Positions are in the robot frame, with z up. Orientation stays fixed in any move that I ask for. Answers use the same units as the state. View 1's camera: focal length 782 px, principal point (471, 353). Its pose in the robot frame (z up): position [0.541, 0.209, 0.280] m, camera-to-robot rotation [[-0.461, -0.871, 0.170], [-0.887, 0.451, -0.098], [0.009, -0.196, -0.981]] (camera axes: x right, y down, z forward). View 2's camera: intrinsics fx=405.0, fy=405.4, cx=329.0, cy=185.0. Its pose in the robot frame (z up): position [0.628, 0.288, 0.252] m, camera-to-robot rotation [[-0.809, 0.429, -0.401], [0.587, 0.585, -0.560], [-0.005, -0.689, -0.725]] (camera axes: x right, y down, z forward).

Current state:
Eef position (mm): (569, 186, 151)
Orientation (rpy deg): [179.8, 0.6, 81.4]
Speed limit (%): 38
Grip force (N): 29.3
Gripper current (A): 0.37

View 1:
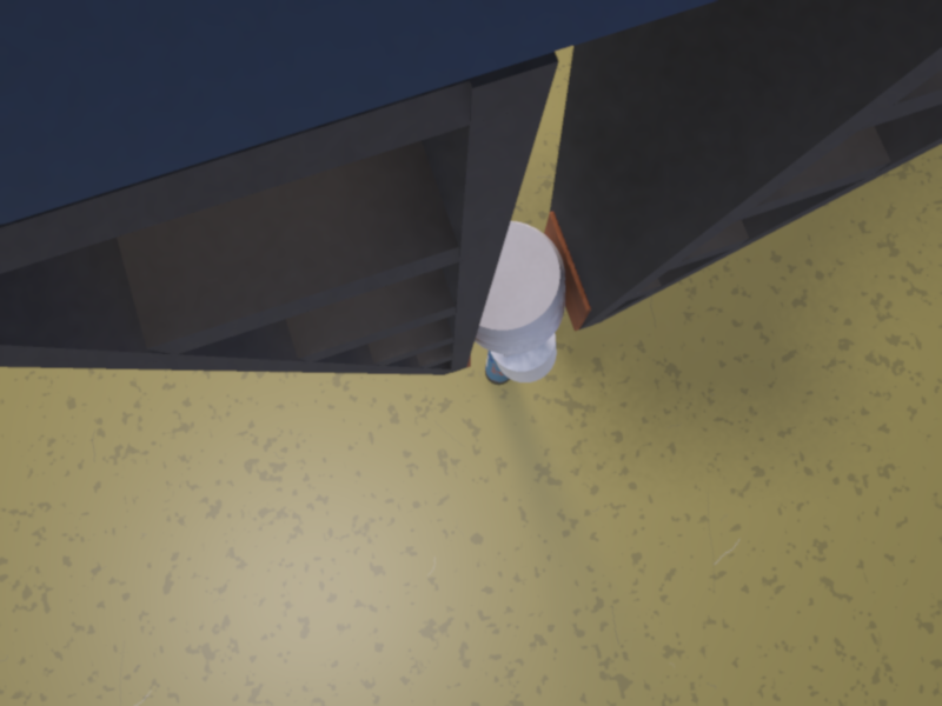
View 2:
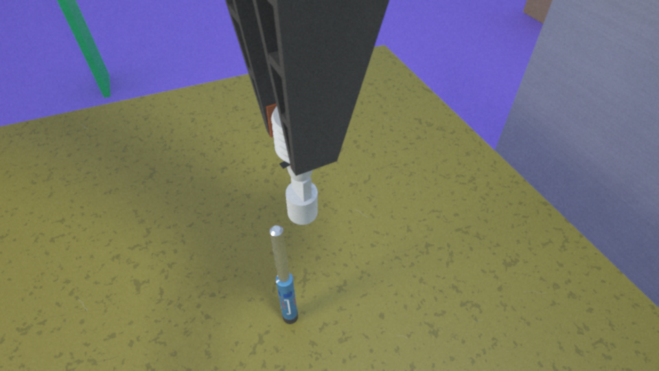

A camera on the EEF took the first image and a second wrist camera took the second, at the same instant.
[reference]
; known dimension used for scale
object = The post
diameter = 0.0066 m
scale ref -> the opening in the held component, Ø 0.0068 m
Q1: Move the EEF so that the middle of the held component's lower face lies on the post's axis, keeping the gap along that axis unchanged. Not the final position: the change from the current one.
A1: (13, -5, 0)
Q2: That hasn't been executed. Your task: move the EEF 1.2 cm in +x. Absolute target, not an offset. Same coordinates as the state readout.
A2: (581, 186, 151)
